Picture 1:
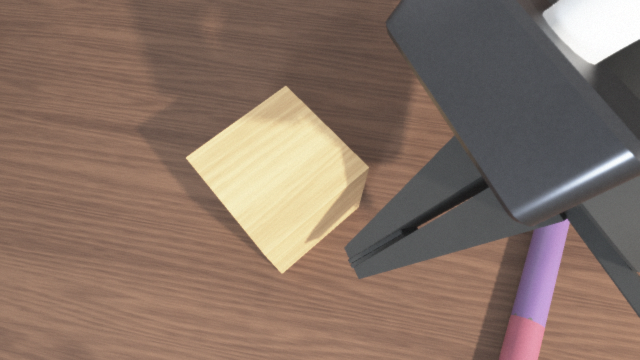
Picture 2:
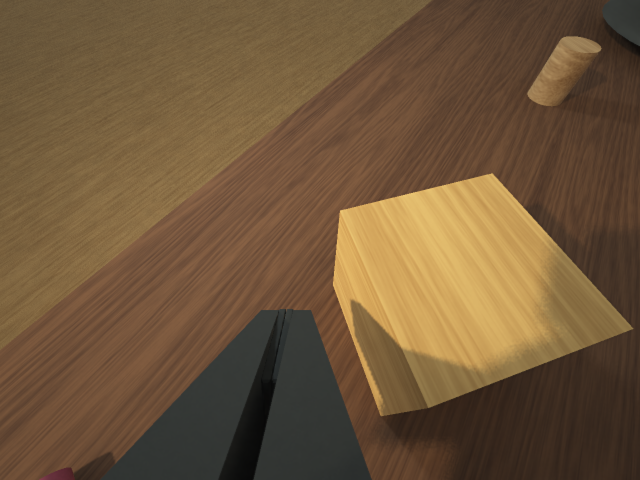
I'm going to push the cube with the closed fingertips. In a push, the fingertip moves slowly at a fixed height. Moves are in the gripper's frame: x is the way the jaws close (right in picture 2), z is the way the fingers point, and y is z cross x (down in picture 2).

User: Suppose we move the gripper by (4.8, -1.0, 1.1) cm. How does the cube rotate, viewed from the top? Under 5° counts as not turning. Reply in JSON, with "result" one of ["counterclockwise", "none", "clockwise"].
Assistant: {"result": "none"}

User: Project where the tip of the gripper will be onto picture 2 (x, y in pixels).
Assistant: (431, 288)
